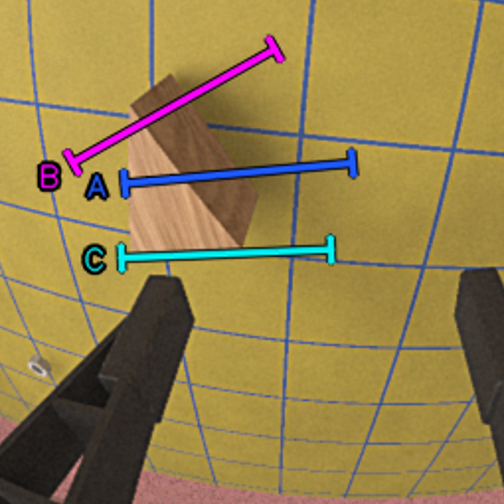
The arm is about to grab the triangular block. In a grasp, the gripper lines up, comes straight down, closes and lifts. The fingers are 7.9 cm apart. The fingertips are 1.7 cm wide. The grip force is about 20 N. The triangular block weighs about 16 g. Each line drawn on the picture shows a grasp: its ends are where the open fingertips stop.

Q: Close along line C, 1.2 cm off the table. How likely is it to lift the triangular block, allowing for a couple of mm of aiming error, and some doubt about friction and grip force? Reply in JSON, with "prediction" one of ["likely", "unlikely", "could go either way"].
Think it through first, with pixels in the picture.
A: Open fingertips: [121, 257] and [330, 249]
Way in: clear.
Between the pads: nothing. They close 0.6 cm to the side of it.
Answer: {"prediction": "unlikely"}
